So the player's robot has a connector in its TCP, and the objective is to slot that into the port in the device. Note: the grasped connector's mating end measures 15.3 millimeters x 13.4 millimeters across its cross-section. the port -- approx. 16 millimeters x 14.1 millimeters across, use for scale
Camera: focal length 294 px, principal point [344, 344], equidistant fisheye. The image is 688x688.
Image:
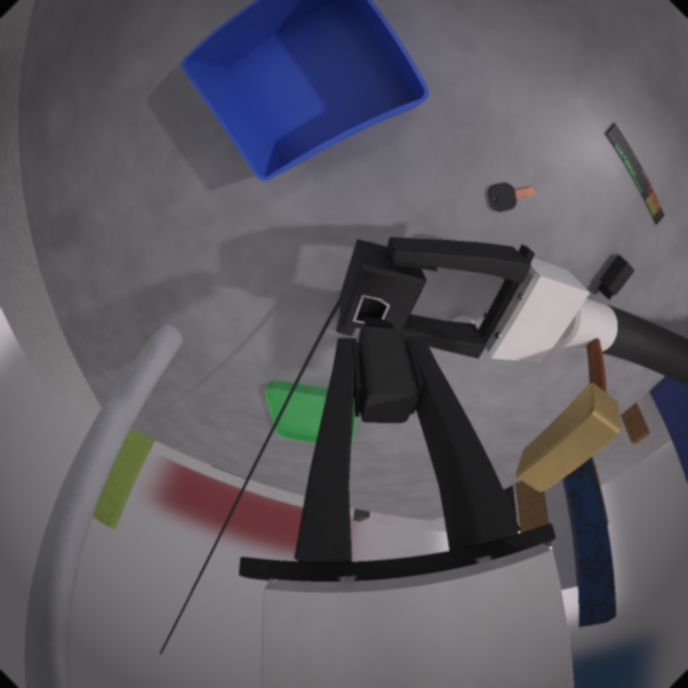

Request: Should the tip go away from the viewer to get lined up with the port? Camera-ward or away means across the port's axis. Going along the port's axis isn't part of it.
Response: yes

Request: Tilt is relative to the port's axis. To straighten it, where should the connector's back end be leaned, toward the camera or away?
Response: It should be leaned away from the camera.

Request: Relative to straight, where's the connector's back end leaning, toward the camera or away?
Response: It's leaning toward the camera.

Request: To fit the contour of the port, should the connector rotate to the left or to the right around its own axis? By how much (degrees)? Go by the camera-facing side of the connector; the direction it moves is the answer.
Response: 7 degrees right

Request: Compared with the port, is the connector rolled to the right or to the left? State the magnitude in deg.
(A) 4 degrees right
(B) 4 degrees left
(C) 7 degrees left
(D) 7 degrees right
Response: C

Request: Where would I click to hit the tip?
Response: [376, 331]

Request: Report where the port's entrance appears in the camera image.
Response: [371, 311]

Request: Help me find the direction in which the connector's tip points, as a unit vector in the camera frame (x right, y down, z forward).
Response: [-0.03, -0.66, 0.75]

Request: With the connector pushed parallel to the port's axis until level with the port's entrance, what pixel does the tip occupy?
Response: [372, 304]
